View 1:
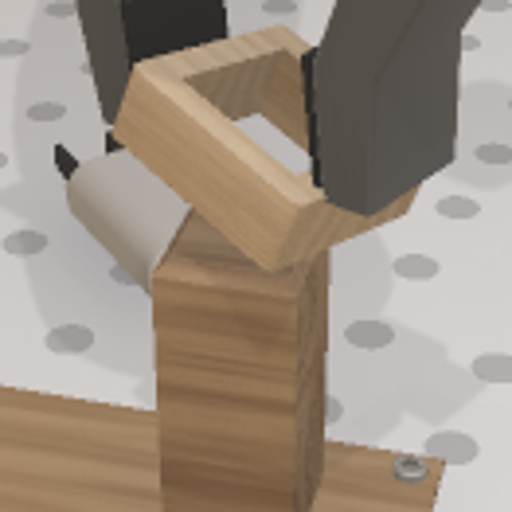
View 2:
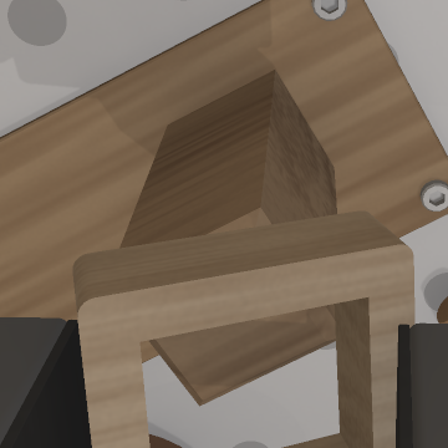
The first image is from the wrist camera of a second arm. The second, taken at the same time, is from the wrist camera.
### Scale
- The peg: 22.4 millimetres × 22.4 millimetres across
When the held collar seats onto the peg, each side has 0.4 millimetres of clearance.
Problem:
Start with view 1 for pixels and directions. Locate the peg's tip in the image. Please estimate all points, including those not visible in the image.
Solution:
(243, 236)

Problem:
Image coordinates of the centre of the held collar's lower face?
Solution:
(262, 174)

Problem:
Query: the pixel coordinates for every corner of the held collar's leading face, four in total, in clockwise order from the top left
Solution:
(106, 133), (257, 87), (410, 213), (267, 275)

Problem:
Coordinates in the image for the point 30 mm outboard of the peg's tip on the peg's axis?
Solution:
(242, 57)

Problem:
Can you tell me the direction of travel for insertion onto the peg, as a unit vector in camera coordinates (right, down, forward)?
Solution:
[0.00, 0.81, 0.59]

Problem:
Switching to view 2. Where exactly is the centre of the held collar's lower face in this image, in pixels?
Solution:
(240, 367)

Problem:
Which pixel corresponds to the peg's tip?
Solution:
(227, 320)

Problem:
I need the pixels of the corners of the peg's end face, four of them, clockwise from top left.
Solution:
(123, 298), (254, 233), (326, 341), (202, 400)

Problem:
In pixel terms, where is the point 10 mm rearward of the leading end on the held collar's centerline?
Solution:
(261, 411)

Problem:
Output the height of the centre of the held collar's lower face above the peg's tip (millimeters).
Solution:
11.3

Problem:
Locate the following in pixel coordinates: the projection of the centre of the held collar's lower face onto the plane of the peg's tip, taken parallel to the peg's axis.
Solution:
(247, 309)

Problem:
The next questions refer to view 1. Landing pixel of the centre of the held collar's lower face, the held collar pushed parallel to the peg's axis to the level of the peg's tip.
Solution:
(262, 239)

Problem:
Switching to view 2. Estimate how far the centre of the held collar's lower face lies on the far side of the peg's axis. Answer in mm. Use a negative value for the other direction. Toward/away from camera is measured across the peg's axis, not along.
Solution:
-1.8

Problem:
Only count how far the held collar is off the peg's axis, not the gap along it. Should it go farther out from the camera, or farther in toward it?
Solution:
Farther out from the camera, 1.8 mm.

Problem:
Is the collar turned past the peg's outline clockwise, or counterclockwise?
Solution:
clockwise

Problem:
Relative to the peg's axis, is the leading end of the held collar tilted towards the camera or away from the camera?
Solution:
away

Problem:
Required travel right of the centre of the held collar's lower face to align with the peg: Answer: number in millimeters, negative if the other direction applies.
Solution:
-2.3

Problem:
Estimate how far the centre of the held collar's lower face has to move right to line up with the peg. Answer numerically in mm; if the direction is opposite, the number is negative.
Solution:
-2.3

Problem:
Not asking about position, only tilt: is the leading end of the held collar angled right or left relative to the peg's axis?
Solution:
left

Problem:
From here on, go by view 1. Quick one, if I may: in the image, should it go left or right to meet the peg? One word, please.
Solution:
left

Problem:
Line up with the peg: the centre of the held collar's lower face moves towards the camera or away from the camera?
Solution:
away

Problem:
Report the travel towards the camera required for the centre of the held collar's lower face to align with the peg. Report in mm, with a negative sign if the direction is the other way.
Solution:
-0.7
